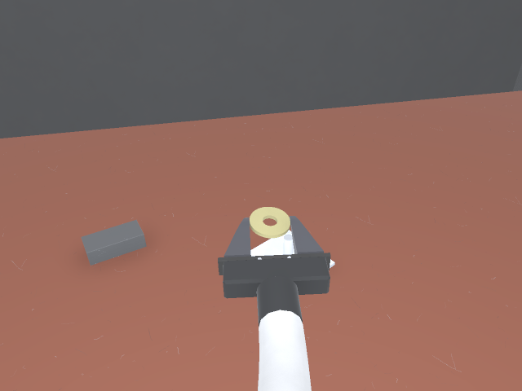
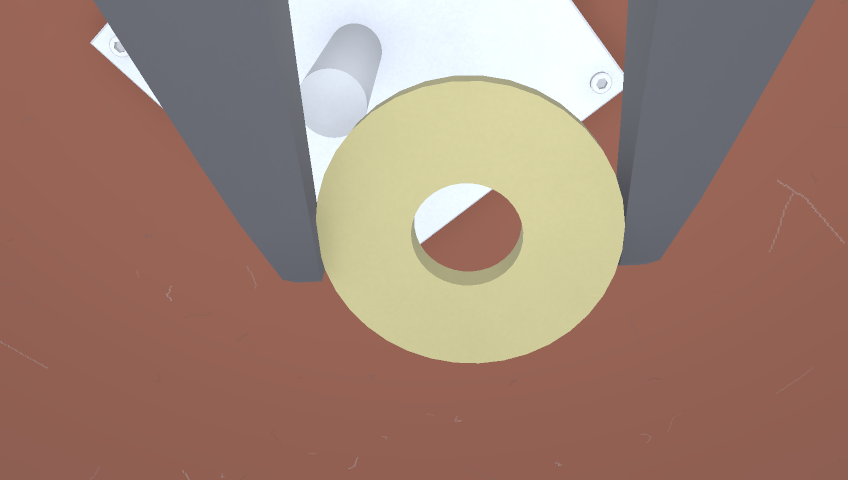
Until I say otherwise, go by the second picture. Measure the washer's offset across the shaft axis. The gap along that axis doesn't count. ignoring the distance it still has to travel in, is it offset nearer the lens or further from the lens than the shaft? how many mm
further from the lens, 18 mm
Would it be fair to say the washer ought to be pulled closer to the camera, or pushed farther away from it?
pulled
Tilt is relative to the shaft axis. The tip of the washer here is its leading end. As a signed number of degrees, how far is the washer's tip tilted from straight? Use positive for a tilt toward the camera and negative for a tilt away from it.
-4°
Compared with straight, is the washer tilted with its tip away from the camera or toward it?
It's tilted with its tip away from the camera.
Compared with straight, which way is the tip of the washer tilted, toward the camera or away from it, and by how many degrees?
Away from the camera, 4°
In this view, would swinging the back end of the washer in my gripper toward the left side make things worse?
Yes
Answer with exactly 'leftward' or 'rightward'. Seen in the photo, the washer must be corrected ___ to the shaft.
leftward
